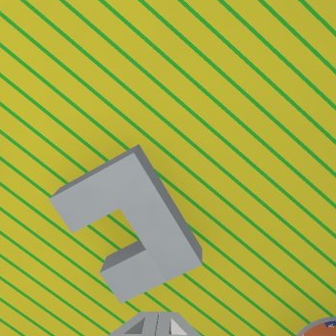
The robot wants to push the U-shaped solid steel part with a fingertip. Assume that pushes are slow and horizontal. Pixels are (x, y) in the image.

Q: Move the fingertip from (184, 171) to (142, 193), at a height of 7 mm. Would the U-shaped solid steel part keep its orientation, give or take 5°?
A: No
